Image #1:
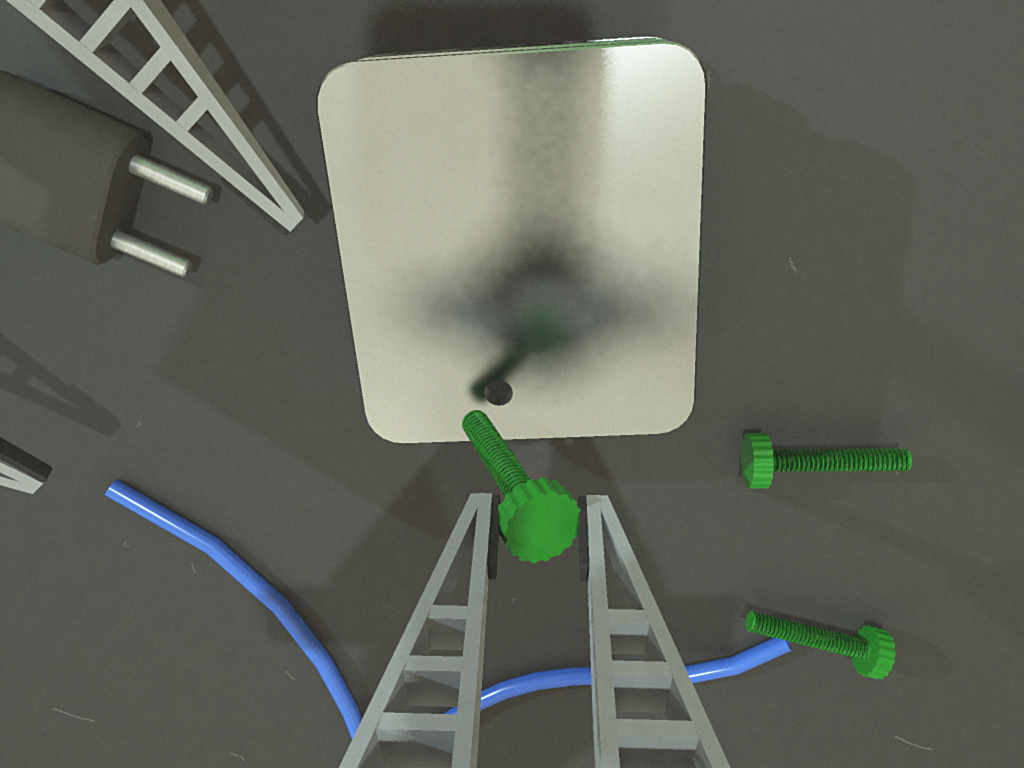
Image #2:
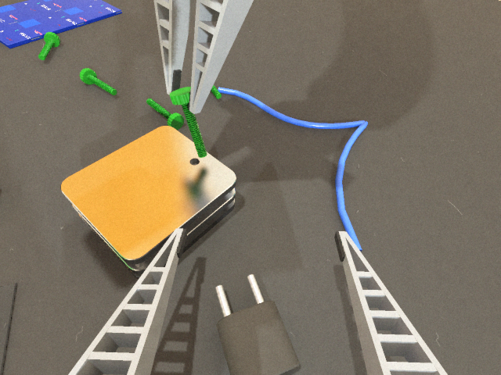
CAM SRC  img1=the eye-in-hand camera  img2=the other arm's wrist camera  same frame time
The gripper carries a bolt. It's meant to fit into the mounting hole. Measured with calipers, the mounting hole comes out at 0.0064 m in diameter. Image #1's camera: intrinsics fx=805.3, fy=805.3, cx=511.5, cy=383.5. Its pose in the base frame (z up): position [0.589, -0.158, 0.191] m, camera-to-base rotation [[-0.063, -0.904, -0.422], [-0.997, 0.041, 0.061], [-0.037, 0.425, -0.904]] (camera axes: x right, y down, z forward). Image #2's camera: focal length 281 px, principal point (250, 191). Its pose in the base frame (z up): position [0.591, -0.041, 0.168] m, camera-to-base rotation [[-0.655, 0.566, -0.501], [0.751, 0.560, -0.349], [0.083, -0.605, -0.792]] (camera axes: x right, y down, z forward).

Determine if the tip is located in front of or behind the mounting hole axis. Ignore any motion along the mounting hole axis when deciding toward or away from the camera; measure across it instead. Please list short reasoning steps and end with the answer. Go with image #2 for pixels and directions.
Image #2: tip at (202, 155), mounting hole at (194, 161)
Image #1: tip at (474, 421), mounting hole at (498, 393)
Let g be the gap along the axis, d the offset away from image #2's camera, and s the offset to the right in image #2
s ≈ 5.6 mm
In image #2 it looks 3.4 mm out along the axis: 0.69 g + 0.73 d - 0.02 s = 3.4
In image #1 it looks -4.4 mm across the axis (right is positive): 0.88 d - 0.48 s = -4.4
Solving: g = 7.1 mm, d = -1.9 mm
Final answer: in front

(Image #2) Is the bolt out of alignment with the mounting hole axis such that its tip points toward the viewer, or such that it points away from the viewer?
toward

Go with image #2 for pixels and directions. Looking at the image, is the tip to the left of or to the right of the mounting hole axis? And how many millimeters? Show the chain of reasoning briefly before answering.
Tip at (202, 155), mounting hole at (194, 161)
Gap along the axis ≈ 7.2 mm
Pushed straight in, it lands at (203, 163)
Its miss has a component of 8.7 px to the right
Scale that way ≈ 1.55 px/mm
Offset = 8.7 / 1.55 = 5.6 mm
Final answer: right, 5.6 mm
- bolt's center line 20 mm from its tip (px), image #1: (504, 467)
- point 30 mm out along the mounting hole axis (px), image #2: (190, 125)
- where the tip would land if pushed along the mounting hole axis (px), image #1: (477, 406)
